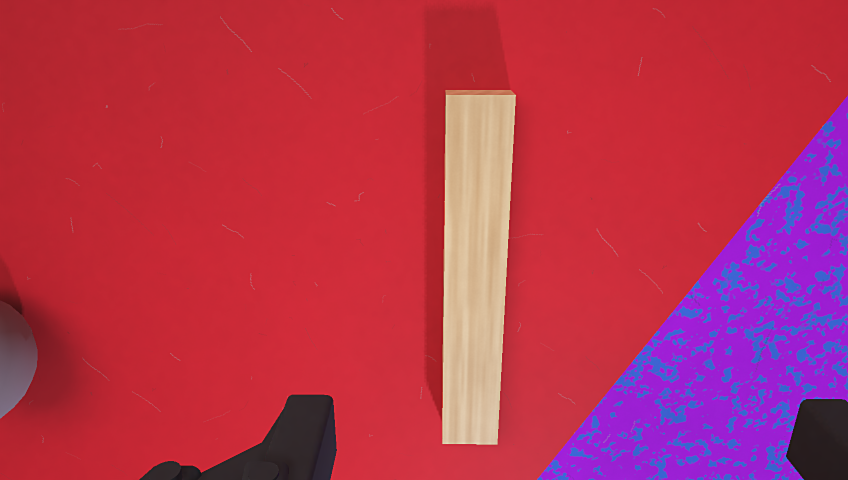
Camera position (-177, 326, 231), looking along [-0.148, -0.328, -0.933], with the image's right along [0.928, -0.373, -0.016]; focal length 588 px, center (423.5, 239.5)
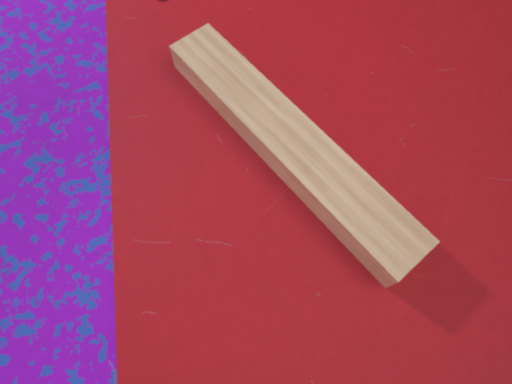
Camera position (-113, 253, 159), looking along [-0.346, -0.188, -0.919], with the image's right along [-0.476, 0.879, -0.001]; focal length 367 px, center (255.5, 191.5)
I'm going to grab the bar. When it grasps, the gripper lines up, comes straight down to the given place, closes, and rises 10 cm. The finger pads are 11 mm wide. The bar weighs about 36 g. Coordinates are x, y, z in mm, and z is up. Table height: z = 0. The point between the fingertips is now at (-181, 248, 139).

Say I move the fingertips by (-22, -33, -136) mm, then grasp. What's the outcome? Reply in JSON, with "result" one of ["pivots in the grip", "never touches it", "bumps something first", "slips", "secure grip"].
{"result": "secure grip"}

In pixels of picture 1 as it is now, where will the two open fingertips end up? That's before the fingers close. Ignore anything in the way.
(371, 292) and (574, 293)

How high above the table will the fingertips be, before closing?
3 mm
